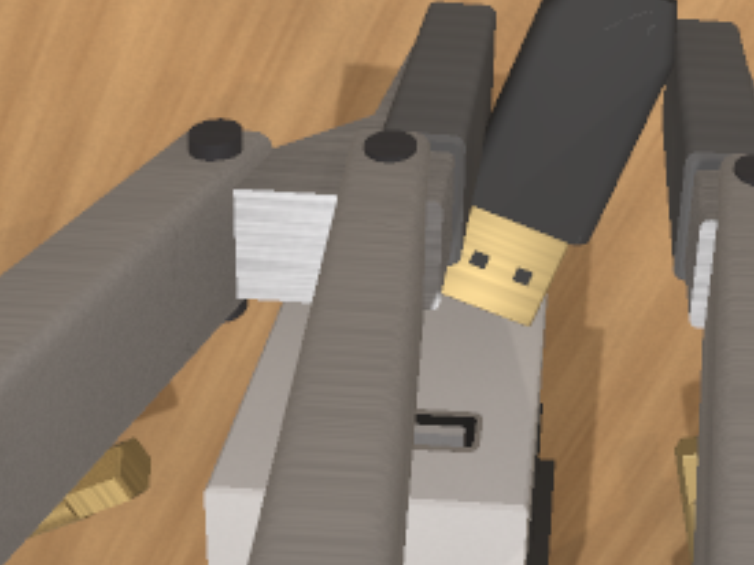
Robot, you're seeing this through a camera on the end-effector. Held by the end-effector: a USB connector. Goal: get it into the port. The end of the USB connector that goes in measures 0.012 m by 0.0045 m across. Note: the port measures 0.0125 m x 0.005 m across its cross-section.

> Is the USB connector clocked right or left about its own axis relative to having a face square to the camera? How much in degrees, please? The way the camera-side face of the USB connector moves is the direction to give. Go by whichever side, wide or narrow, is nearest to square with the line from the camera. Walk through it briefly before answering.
Across its tip, its midline runs from (434, 281) to (530, 317)
Square to the camera, that would run from (436, 276) to (529, 322)
So it's rolled about 9° right
Final answer: 9° right

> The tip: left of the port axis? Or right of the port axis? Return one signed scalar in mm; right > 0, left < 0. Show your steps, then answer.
Tip at (483, 299), port at (425, 429)
Gap along the axis ≈ 24.8 mm
Pushed straight in, it lands at (475, 466)
Its miss has a component of 50.9 px right
Scale that way ≈ 8.09 px/mm
Offset = 50.9 / 8.09 = 6.3 mm
Final answer: 6.3

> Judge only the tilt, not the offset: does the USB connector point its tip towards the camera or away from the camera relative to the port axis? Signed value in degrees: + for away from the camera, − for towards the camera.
-6

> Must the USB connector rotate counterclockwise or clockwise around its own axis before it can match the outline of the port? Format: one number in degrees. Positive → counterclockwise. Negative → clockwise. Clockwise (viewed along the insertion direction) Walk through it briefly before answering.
Across its tip, its midline runs from (434, 281) to (530, 317)
Matched to the port, that would run from (434, 281) to (530, 317)
So it's rolled about 0°
Final answer: 0

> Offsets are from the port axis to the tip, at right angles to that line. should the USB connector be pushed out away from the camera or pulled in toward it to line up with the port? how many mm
pushed out away from the camera, 6.0 mm

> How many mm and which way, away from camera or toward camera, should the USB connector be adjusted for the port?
6.0 mm away from the camera.

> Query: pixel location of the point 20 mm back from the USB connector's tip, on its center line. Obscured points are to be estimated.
(552, 150)

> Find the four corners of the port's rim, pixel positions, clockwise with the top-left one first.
(380, 411), (477, 417), (472, 448), (372, 441)

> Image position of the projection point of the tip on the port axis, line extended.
(430, 266)

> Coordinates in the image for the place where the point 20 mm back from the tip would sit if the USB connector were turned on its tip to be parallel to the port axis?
(489, 149)
